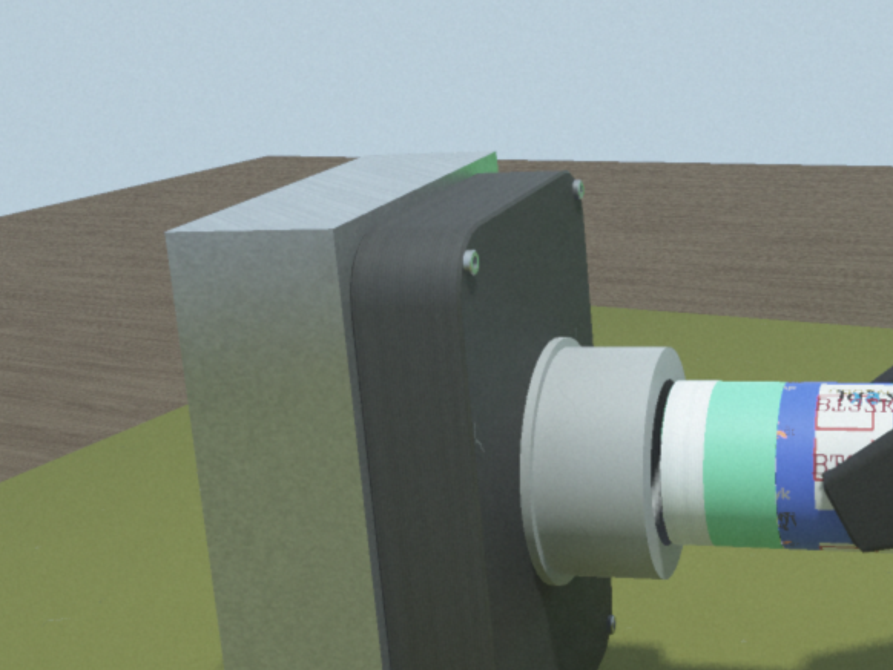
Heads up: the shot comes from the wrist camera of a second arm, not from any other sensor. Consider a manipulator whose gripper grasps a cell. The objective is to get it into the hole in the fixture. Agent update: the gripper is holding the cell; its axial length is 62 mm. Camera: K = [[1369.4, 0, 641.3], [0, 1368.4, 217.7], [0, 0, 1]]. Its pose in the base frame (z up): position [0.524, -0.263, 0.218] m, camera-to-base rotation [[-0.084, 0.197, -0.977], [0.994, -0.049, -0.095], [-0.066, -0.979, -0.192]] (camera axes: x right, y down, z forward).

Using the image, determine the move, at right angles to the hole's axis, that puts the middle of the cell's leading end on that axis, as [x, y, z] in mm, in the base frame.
[-0.1, 0.0, 0.0]
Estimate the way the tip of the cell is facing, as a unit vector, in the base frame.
[-0.14, -0.99, 0.01]
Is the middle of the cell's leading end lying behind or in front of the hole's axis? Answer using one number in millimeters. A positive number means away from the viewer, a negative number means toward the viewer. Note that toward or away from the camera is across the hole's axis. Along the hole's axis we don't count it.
-0.1
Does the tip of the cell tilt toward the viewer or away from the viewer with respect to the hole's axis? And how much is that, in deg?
0 degrees
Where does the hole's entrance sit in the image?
(669, 461)
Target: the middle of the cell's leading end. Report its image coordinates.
(676, 461)
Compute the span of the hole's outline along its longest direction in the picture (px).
167 px
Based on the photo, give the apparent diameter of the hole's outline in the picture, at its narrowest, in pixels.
35 px
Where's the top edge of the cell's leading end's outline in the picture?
(678, 381)
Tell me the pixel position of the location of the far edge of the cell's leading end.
(691, 462)
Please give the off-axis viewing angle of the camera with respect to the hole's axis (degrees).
78 degrees
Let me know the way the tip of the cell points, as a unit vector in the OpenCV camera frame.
[-0.97, 0.01, 0.23]
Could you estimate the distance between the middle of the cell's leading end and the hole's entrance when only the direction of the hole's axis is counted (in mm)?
1.5 mm
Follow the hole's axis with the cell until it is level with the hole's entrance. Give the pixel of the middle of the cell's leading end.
(669, 461)
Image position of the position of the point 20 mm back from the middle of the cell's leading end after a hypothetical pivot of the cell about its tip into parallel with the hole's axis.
(773, 464)
